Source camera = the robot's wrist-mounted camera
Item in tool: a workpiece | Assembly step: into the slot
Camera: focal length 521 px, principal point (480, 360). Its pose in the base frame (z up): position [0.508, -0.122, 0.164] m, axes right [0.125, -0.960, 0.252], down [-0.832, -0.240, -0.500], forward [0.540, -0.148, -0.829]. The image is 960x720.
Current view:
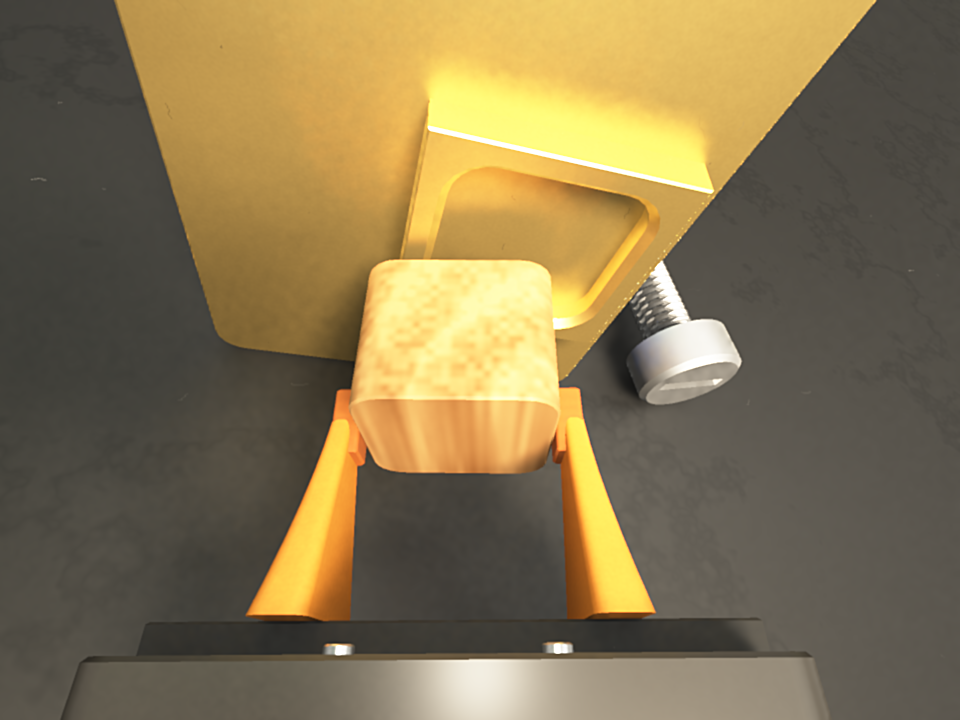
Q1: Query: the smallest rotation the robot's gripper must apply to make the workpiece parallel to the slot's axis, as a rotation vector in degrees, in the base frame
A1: [0, 0, 1]
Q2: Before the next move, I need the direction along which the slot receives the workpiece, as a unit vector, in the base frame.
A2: [0.99, 0.13, 0.00]
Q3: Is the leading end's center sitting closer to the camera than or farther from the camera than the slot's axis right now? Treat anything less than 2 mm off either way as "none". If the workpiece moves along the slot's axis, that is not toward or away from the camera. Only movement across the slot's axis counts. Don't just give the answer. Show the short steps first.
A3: Leading end at (462, 315), slot at (529, 262)
Gap along the axis ≈ 3.3 mm
Pushed straight in, it lands at (462, 305)
Its miss has a component of 40.6 px farther from the camera
Scale that way ≈ 2.48 px/mm
Offset = 40.6 / 2.48 = 16.4 mm
Answer: farther
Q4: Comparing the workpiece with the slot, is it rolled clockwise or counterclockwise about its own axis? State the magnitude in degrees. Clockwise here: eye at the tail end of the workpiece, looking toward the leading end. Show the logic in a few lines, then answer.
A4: Across its leading end, its midline runs from (382, 314) to (542, 315)
Matched to the slot, that would run from (381, 301) to (538, 327)
So it's rolled about 15° counterclockwise
Answer: counterclockwise, 15°
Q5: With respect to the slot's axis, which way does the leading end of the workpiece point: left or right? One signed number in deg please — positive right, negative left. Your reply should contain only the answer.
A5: 1
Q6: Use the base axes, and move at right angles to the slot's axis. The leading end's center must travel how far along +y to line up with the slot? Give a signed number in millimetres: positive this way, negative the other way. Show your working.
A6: Move right ≈ 17.4 mm, along [0.13, -0.95, 0.29]
Move farther from the camera ≈ -16.3 mm, along [0.04, -0.29, -0.96]
y: 17.4 × -0.95 + -16.3 × -0.29 = -11.8 mm
Answer: -11.8
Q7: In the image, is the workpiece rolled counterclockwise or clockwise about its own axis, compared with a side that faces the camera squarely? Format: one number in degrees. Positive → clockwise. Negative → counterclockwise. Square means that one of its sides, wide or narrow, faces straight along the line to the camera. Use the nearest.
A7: -3
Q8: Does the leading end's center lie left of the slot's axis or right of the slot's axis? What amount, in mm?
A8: left, 17.4 mm
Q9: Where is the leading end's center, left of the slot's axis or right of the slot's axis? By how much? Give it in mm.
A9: left, 17.4 mm
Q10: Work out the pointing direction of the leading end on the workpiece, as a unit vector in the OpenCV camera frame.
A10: [0.01, -0.85, 0.52]
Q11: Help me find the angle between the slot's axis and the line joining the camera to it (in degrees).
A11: 49°
